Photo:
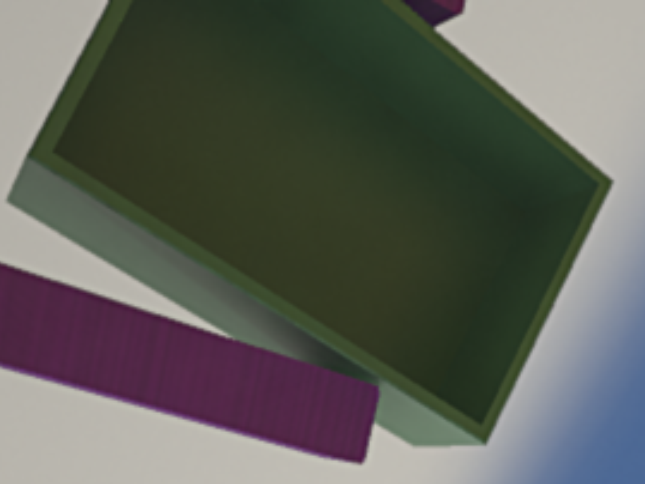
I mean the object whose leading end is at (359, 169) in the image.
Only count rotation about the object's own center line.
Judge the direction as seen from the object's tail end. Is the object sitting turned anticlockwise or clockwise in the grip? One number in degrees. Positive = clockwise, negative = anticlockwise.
-14.6
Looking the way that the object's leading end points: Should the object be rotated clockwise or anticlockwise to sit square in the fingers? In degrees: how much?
clockwise, 14.6°
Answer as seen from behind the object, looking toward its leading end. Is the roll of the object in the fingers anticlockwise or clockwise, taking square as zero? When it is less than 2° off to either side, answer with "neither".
anticlockwise
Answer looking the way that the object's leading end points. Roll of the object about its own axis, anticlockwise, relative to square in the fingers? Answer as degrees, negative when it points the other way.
14.6
